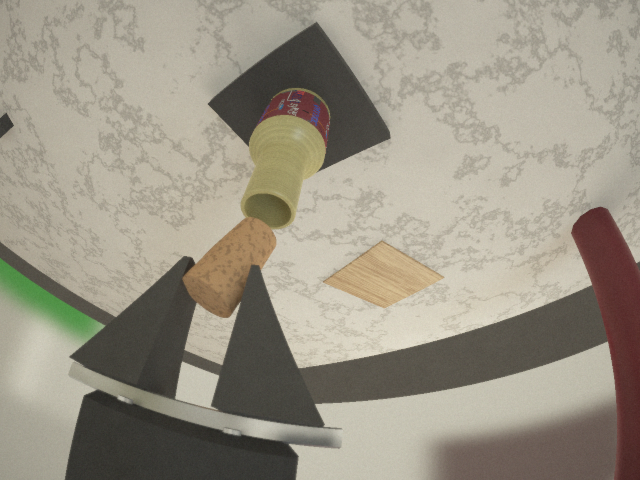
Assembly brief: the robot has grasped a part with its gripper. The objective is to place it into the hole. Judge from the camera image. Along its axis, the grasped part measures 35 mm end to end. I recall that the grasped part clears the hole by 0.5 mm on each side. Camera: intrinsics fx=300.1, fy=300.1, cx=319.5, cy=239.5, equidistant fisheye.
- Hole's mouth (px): (267, 211)
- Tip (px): (258, 234)
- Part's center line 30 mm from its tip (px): (213, 288)
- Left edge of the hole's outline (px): (244, 204)
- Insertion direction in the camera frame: [0.10, -0.77, 0.63]
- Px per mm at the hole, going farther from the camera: 1.6
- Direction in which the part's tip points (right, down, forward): [0.40, -0.63, 0.67]
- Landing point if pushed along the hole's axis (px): (264, 211)
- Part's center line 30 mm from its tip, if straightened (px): (239, 300)
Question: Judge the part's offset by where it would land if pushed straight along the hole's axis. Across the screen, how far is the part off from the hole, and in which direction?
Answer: 1.0 mm to the left
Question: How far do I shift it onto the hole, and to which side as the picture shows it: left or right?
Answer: 1.0 mm to the right
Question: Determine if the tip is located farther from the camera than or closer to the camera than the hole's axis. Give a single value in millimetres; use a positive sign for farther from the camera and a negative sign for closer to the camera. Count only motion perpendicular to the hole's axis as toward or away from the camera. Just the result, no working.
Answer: 0.7
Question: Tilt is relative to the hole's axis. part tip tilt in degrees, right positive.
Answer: 19
